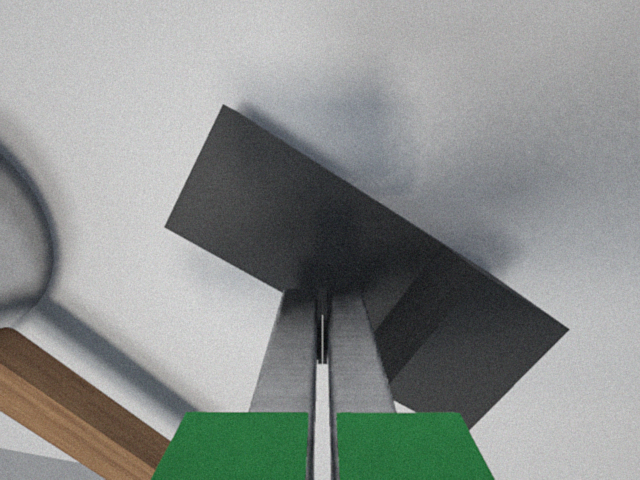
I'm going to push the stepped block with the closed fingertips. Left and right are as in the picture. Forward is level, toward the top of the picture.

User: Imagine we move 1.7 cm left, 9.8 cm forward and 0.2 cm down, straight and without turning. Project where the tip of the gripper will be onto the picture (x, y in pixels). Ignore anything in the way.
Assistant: (268, 18)

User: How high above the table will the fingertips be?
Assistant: 3.1 cm

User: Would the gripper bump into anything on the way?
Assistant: No
